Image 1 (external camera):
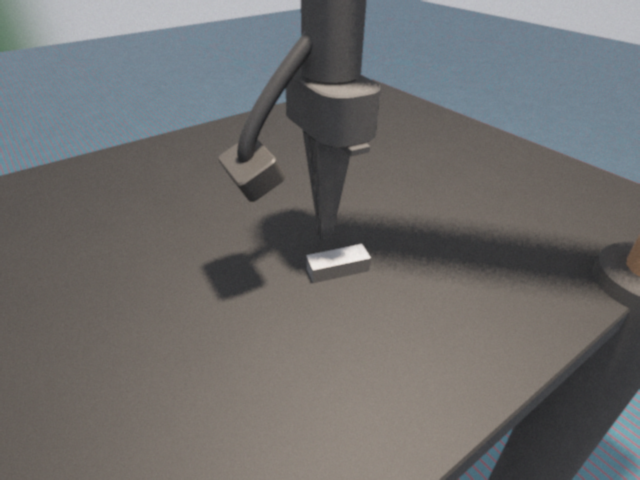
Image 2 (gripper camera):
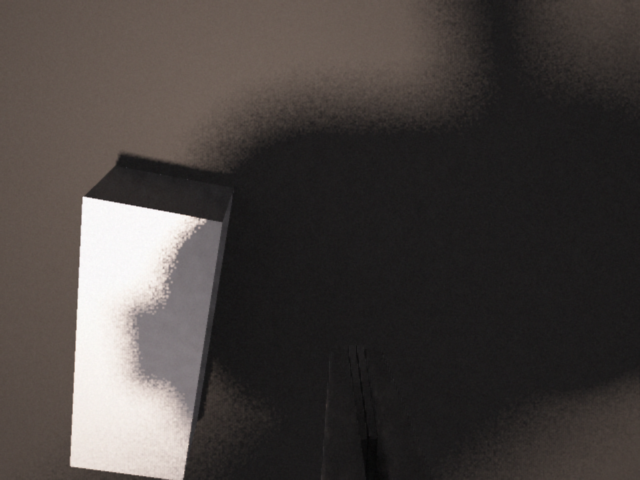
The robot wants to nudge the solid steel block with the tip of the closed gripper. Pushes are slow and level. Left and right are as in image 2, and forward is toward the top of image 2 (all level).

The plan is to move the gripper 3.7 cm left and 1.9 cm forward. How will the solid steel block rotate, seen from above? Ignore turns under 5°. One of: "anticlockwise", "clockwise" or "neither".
anticlockwise

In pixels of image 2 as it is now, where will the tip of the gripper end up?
[161, 287]

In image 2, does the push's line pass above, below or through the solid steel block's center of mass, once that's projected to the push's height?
Above it

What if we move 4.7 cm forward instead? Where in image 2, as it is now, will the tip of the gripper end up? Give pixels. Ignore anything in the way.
[361, 135]

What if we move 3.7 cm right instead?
[538, 364]

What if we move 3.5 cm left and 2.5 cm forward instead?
[167, 257]

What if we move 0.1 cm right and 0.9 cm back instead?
[359, 404]

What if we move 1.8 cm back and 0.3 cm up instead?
[353, 446]

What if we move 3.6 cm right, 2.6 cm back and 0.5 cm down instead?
[507, 445]
